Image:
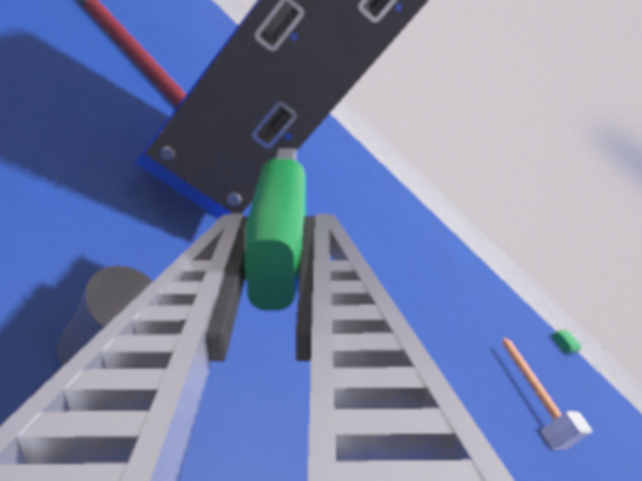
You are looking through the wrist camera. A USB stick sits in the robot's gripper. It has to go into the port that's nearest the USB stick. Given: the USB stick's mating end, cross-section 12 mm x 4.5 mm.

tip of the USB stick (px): (287,170)
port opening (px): (274,125)
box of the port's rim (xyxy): [255, 104, 293, 145]
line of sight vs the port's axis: 20.4°
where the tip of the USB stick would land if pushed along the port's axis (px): (292,137)

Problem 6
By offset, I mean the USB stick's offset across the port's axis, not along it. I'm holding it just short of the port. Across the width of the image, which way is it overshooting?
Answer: To the right.

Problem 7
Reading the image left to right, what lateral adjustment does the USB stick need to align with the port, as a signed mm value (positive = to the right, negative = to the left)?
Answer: -6.3 mm

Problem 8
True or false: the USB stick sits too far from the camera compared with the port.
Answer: True

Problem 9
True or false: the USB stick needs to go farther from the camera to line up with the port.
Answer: False

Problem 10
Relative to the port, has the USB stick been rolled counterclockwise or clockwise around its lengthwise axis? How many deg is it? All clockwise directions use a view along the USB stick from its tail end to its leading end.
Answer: 39.5° counterclockwise

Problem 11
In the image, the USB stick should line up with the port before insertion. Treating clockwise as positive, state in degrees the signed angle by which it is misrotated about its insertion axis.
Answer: -39.5°
